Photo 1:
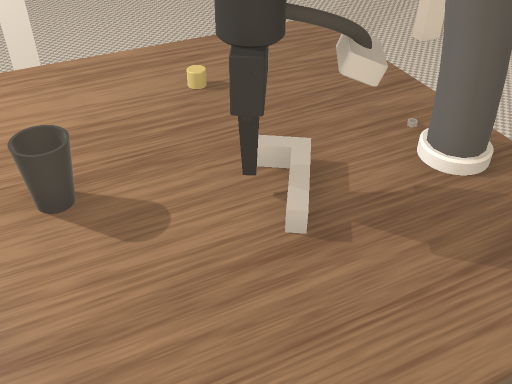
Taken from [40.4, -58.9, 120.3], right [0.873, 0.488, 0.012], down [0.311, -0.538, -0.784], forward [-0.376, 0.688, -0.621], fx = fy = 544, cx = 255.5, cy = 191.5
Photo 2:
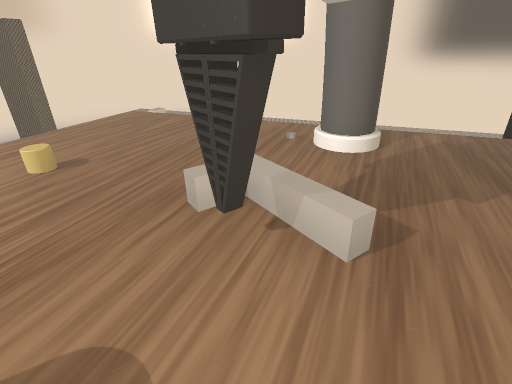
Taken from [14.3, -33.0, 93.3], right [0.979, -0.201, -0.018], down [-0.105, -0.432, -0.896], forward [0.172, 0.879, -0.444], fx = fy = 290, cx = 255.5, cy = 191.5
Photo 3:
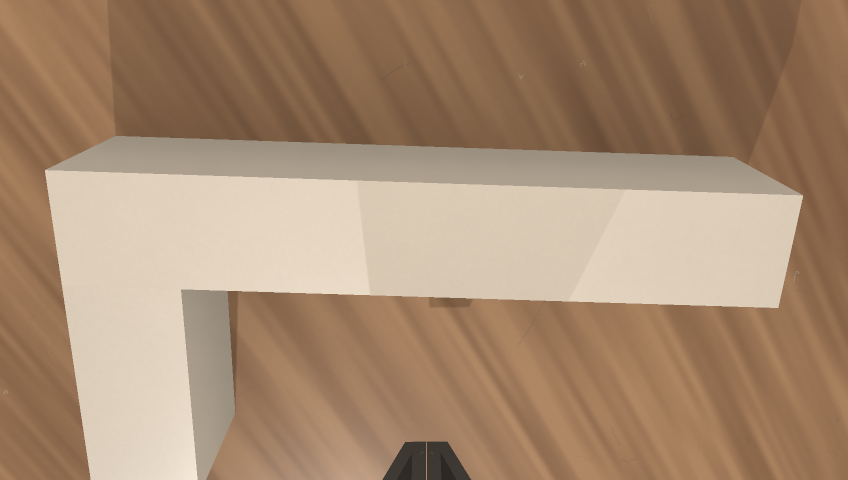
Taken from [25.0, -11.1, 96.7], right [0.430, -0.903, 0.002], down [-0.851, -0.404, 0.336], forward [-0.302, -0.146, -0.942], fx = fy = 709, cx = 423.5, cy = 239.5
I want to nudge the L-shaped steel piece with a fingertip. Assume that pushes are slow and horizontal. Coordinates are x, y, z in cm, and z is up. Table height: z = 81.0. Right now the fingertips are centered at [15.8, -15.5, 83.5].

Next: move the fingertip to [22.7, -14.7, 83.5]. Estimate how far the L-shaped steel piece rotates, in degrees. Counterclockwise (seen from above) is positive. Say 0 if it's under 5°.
21

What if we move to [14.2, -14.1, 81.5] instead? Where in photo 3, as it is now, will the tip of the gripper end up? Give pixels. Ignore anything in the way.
[347, 447]

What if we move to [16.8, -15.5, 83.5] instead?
[447, 434]

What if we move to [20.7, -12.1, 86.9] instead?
[365, 289]

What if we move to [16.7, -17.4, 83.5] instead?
[520, 468]
